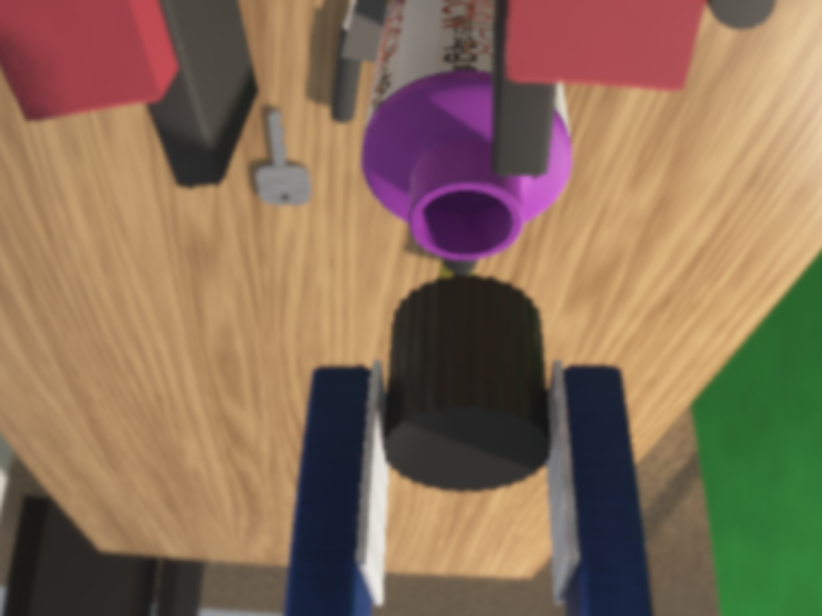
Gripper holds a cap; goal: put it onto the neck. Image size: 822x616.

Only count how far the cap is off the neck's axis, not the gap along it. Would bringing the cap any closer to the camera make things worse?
No

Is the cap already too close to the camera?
No

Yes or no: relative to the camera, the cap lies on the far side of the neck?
Yes

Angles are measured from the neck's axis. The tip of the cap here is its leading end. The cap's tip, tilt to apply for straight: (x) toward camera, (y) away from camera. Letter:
x

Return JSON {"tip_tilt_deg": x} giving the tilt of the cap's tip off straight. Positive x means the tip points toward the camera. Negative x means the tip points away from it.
{"tip_tilt_deg": -4.2}

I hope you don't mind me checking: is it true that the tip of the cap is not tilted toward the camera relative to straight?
Yes
